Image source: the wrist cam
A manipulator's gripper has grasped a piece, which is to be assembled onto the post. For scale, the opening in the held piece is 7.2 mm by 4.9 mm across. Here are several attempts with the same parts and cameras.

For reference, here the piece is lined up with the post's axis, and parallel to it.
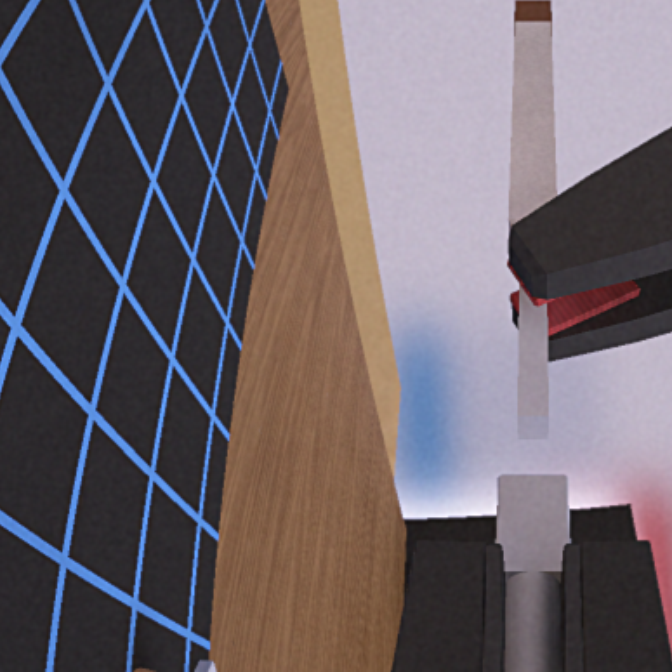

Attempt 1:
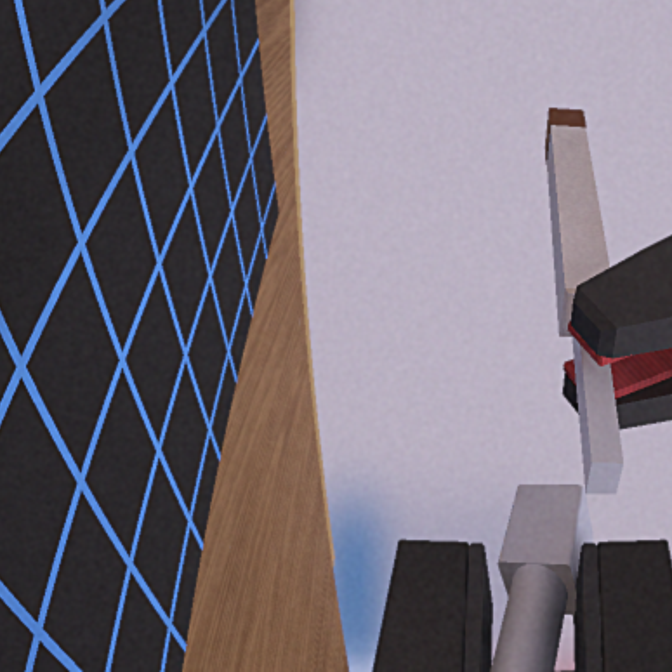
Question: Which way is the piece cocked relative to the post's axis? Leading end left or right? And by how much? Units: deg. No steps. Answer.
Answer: 11° right
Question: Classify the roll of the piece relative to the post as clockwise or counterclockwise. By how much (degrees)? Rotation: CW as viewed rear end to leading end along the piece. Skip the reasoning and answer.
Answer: 14° counterclockwise
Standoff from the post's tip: 0.3 cm

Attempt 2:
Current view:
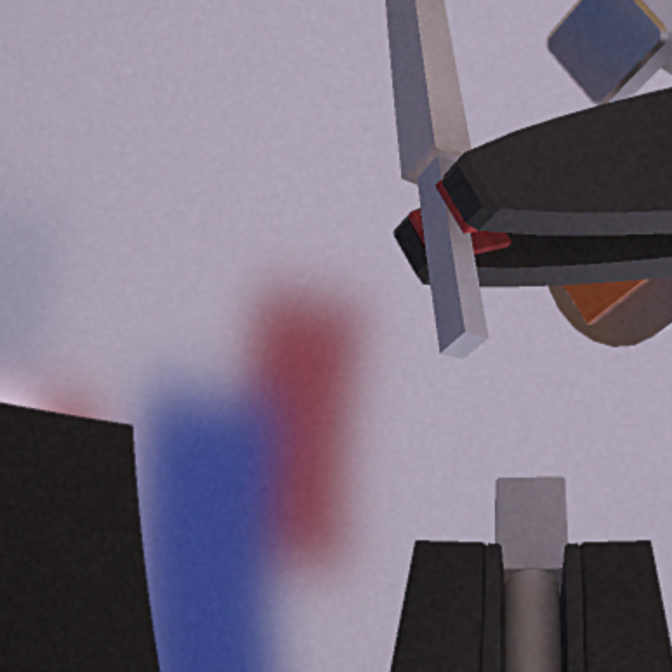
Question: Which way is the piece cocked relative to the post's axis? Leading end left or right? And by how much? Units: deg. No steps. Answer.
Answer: 9° right
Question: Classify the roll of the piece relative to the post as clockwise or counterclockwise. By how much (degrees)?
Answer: 39° counterclockwise
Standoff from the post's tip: 2.5 cm

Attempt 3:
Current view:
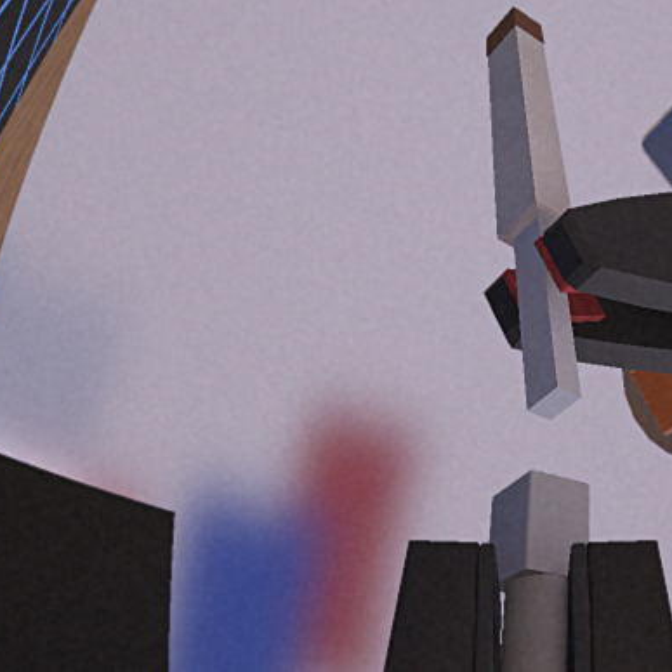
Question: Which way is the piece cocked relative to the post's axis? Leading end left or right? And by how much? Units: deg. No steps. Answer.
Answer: 7° right
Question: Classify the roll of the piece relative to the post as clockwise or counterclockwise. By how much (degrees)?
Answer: 10° counterclockwise
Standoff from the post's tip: 1.2 cm

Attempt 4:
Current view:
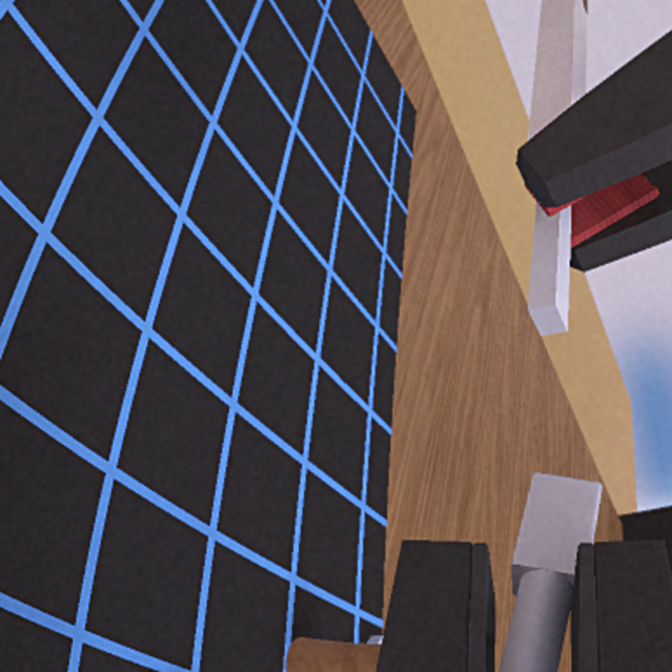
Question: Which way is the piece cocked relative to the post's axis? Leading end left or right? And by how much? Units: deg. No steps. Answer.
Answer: 8° right
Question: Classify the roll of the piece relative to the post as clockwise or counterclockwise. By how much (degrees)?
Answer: 17° clockwise
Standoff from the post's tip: 2.9 cm
